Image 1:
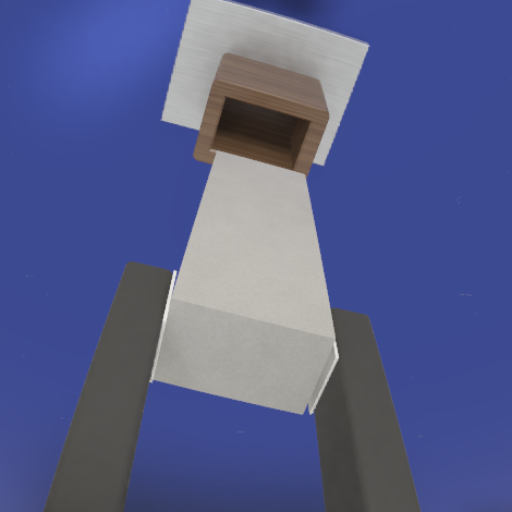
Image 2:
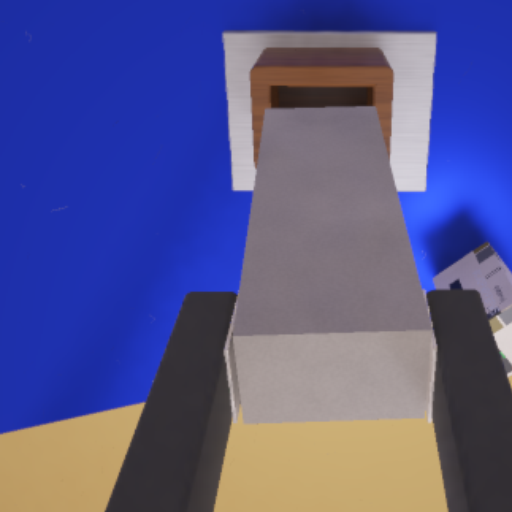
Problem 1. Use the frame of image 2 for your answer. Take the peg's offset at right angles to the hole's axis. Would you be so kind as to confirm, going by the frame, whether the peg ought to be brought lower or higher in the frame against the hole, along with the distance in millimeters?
Lower, 4.6 mm
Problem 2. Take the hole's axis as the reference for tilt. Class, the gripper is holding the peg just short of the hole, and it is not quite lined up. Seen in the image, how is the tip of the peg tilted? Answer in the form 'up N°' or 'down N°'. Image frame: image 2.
up 8°
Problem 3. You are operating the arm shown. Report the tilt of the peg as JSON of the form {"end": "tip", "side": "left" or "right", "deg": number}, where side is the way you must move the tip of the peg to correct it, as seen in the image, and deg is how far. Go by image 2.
{"end": "tip", "side": "right", "deg": 2}
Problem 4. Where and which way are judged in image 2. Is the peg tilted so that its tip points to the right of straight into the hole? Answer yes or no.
no
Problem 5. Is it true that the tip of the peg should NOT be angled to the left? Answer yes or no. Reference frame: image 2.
yes
